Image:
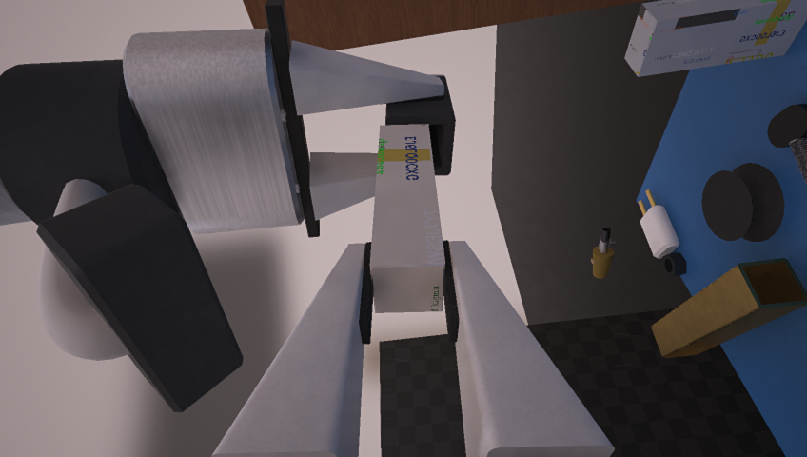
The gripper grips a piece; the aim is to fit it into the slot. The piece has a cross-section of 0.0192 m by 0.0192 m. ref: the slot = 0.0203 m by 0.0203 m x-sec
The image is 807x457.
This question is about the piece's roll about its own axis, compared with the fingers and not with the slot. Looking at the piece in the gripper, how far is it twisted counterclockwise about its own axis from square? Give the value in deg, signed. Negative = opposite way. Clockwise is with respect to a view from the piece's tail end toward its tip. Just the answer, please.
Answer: 0
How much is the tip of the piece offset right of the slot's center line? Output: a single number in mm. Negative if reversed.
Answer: -6.2
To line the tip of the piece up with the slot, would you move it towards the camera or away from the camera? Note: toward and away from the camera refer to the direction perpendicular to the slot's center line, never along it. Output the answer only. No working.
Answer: away
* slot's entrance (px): (419, 147)
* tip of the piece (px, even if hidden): (404, 145)
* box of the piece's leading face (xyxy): [381, 124, 427, 165]
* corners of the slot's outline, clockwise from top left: (395, 125), (444, 125), (441, 168), (396, 168)
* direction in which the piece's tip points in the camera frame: [-0.01, -0.66, 0.75]
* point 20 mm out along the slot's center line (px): (421, 172)
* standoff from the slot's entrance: 6.2 mm
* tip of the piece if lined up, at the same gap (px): (420, 155)
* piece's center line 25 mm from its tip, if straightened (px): (405, 179)
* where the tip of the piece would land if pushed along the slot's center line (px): (404, 138)
